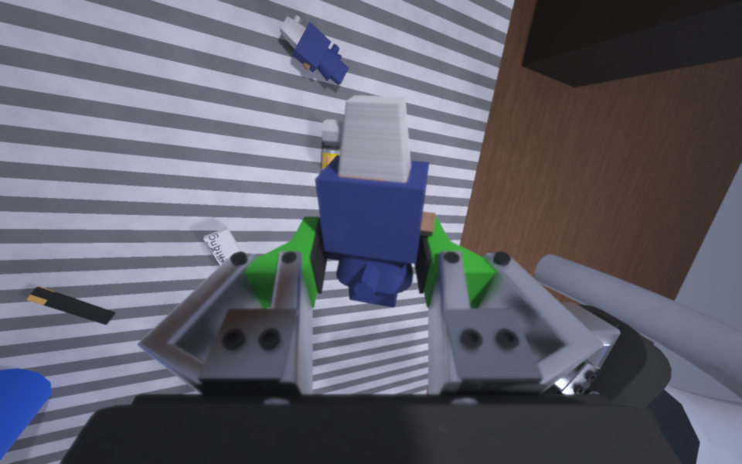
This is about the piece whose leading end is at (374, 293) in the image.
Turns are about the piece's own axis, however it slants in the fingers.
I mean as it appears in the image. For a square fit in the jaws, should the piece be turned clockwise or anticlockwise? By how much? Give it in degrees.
13° anticlockwise
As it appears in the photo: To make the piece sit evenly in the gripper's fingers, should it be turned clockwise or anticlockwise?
Anticlockwise
